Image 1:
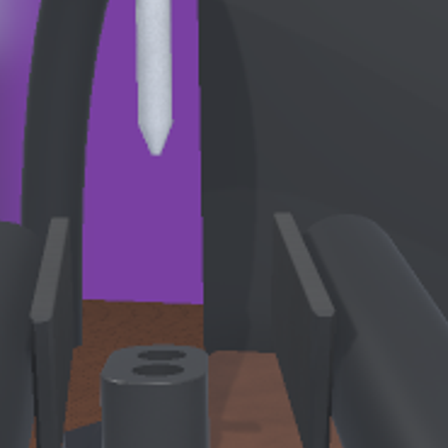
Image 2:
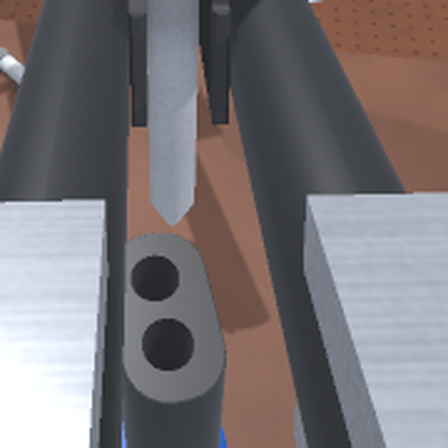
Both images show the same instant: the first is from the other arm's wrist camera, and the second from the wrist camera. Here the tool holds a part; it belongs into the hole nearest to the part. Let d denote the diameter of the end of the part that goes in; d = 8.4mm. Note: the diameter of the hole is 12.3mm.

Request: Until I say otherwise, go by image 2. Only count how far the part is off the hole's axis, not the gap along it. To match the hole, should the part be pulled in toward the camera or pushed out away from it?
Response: Pushed out
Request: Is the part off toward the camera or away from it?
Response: toward
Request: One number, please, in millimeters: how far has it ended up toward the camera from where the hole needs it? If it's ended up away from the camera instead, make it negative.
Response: +1.7 mm
